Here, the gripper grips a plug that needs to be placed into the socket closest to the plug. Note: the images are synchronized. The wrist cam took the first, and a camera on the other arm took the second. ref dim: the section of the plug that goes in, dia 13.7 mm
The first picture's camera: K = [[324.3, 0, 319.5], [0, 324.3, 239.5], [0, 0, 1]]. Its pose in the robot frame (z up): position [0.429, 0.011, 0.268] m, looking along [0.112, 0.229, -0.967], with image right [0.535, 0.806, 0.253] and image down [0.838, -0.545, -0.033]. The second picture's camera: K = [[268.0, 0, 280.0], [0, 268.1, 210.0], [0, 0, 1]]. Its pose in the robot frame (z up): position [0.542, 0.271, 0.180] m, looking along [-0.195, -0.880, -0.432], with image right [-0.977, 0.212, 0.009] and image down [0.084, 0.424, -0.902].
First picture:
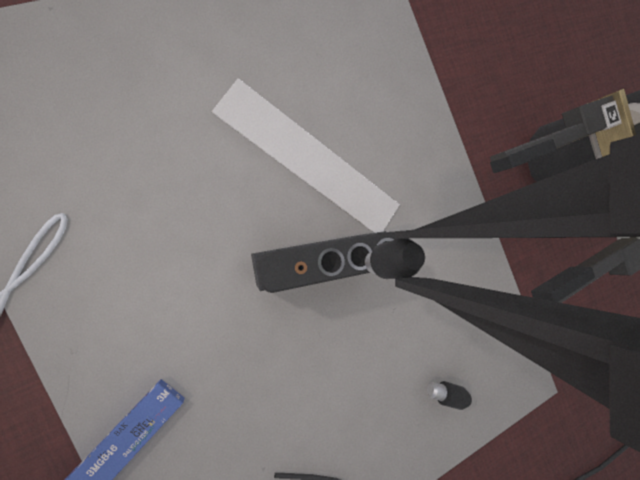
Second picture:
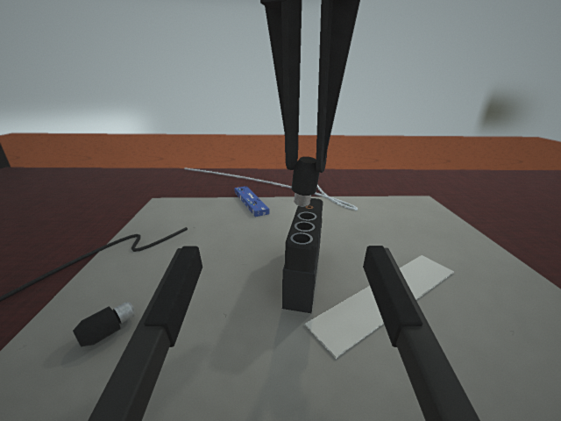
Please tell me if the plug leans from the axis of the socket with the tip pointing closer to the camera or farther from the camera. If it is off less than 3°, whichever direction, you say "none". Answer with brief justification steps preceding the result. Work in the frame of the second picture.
If it were straight, the plug would be seen about 66° from end-on
It's seen about 59° from end-on
Its back end leans 66 - 59 = 7° closer to the camera, so its tip points farther from the camera
Answer: Farther
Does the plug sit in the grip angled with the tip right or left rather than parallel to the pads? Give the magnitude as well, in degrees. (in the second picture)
Left, 9°
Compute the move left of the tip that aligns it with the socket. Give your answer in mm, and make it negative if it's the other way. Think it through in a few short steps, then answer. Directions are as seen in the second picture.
Tip at [301, 203], socket at [304, 226]
Gap along the axis ≈ 21.0 mm
Pushed straight in, it lands at [300, 225]
Its miss has a component of 4.1 px left
Scale that way ≈ 1.15 px/mm
Offset = 4.1 / 1.15 = 3.6 mm
Answer: -3.6
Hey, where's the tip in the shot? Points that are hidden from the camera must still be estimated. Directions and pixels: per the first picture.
[373, 263]
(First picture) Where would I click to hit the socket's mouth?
[360, 256]
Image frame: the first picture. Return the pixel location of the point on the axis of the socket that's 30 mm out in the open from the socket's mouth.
[379, 257]
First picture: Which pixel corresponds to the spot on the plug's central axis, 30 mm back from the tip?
[402, 258]
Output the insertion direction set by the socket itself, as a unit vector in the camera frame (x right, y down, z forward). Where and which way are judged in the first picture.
[-0.25, 0.03, 0.97]
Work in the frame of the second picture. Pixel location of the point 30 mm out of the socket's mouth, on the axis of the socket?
[306, 194]
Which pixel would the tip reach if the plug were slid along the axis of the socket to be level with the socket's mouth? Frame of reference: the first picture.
[360, 261]
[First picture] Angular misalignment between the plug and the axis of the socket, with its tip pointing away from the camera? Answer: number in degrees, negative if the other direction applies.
-5
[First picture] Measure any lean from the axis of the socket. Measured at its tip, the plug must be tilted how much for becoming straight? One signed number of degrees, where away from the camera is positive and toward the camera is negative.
+5°
